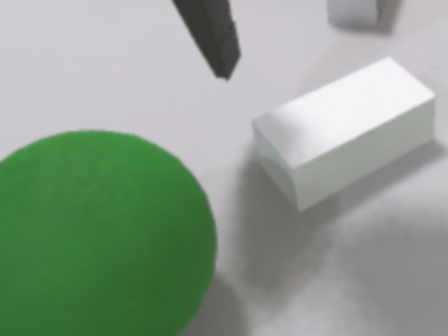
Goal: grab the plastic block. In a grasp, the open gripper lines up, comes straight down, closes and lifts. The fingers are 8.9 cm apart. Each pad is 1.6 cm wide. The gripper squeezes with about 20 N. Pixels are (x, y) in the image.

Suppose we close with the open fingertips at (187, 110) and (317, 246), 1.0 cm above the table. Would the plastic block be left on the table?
Yes.
